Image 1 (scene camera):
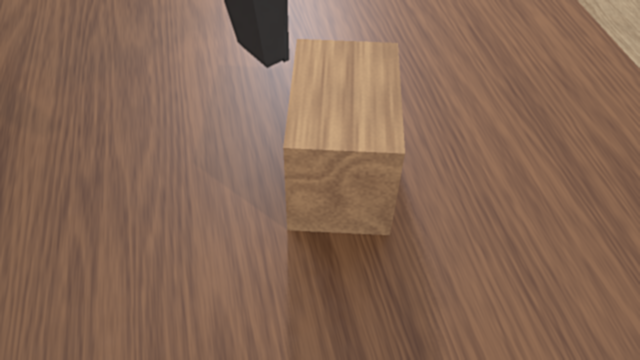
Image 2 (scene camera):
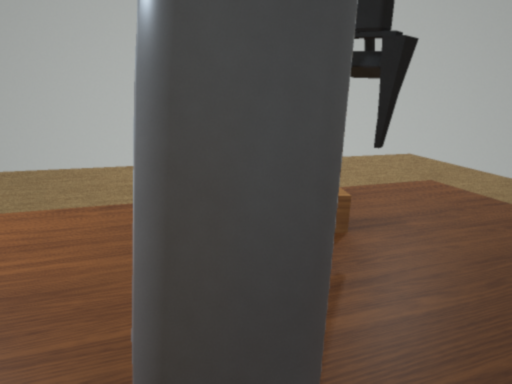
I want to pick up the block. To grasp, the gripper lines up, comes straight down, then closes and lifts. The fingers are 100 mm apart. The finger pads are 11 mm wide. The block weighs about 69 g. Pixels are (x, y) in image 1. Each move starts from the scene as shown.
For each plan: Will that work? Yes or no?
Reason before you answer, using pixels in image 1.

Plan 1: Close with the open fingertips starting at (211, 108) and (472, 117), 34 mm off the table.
Way in: clear.
The fingers overlap it by 12 mm from their tips.
Width at the pads: 40 mm
Once gripped, the pads press on it head-on.
Weight: about 69 g
Center of mass: (342, 135), 2 mm horizontally from the middle of where it's gripped
The pads can hold that.
Answer: Yes

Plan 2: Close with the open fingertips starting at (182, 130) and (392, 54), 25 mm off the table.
Way in: clear.
The fingers overlap it by 22 mm from their tips.
They meet a corner or a slope.
That's too steep for friction to hold.
Answer: No

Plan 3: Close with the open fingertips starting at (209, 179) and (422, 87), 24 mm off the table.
Way in: clear.
The fingers overlap it by 23 mm from their tips.
Width at the pads: 49 mm
Once gripped, the pads press on it about 20° from head-on.
Weight: about 69 g
Center of mass: (342, 135), 7 mm horizontally from the middle of where it's gripped
The pads can hold that.
Answer: Yes

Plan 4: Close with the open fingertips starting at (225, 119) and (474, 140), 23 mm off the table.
Way in: clear.
The fingers overlap it by 23 mm from their tips.
Width at the pads: 40 mm
Once gripped, the pads press on it head-on.
Weight: about 69 g
Center of mass: (342, 135), 4 mm horizontally from the middle of where it's gripped
The pads can hold that.
Answer: Yes

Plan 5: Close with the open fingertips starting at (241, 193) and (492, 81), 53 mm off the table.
Way in: clear.
Between the pads: nothing. They close 6 mm short of it.
Answer: No
